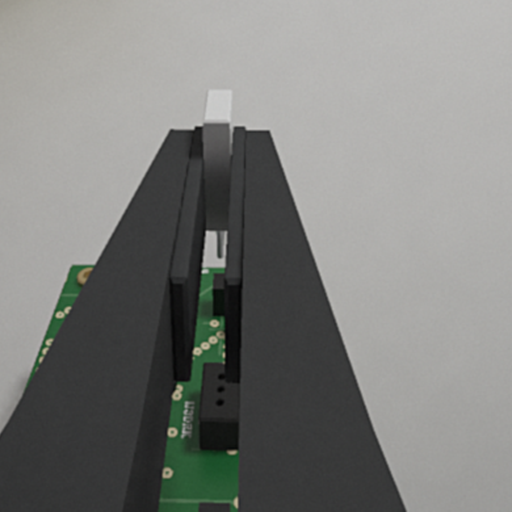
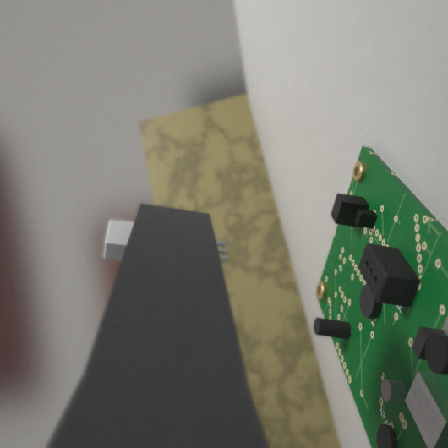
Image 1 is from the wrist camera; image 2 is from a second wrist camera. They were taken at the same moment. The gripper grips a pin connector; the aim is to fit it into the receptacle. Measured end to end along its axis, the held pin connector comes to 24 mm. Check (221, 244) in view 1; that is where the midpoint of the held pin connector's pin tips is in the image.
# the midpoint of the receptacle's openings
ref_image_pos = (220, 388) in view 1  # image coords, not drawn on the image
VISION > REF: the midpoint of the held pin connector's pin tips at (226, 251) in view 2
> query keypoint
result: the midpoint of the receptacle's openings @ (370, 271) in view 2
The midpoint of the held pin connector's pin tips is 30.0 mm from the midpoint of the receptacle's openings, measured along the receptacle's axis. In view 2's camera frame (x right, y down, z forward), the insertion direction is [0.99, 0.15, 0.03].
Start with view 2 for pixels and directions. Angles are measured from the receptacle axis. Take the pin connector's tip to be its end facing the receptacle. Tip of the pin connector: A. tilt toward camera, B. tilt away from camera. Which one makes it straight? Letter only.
A
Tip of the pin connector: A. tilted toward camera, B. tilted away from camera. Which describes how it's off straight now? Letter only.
B
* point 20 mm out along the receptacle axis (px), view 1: (219, 292)
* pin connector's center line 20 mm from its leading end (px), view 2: (126, 240)
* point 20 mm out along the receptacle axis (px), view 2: (274, 257)
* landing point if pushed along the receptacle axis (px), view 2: (373, 273)
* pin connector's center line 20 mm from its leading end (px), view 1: (218, 129)
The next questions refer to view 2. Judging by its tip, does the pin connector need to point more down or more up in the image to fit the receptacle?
down
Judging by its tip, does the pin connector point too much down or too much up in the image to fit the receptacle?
up
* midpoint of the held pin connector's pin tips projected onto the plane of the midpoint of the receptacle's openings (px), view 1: (222, 395)
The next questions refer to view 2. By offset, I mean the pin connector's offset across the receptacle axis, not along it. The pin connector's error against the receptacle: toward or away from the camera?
Toward
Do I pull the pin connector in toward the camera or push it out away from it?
Push it out away from the camera, 1 mm.
